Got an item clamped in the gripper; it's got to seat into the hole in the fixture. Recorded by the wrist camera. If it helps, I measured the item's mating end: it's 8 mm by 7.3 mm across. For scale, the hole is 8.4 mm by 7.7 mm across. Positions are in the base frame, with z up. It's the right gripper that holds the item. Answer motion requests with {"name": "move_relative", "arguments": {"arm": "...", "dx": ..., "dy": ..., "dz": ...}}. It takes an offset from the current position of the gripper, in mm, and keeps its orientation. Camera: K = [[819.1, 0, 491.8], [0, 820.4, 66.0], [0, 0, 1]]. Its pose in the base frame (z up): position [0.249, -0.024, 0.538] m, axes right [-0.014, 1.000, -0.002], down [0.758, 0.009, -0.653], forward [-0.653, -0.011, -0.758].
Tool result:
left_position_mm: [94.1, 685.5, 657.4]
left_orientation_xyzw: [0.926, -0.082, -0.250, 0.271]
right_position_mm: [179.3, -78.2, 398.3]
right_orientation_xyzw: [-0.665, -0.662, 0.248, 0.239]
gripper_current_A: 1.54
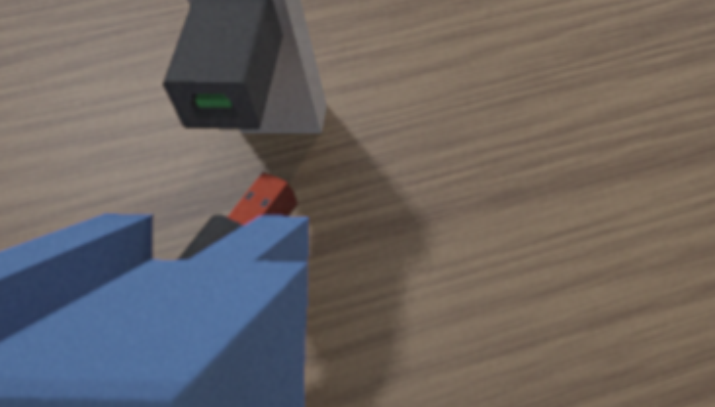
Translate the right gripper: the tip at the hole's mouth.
{"name": "move_relative", "arguments": {"arm": "right", "dx": -10.3, "dy": -12.3, "dz": 11.8}}

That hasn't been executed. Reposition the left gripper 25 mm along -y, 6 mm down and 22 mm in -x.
{"name": "move_relative", "arguments": {"arm": "left", "dx": -22.0, "dy": -25.0, "dz": -6.0}}
